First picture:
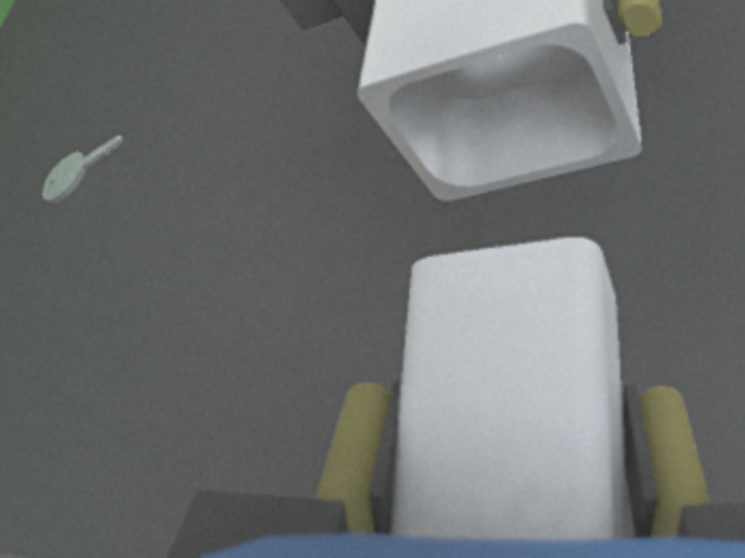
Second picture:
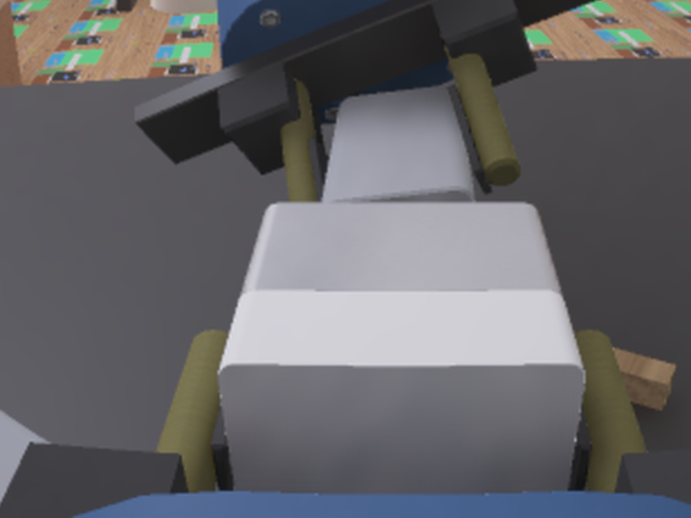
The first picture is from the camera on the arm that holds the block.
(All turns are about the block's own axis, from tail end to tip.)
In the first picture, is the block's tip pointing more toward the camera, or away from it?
Away
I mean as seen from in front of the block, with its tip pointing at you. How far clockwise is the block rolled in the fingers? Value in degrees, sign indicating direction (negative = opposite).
15
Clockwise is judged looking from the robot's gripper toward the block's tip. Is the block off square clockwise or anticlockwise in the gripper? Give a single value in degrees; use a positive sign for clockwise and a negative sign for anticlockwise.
-15
